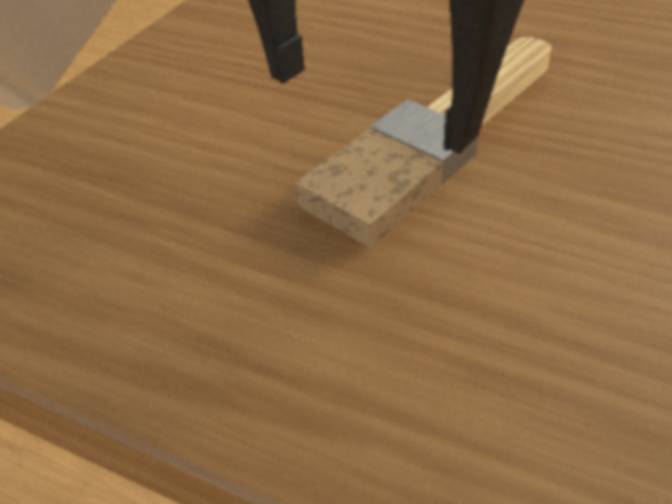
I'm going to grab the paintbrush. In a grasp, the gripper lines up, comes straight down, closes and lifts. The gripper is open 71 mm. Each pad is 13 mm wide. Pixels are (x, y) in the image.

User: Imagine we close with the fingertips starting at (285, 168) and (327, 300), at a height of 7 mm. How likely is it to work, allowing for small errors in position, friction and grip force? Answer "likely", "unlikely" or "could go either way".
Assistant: unlikely
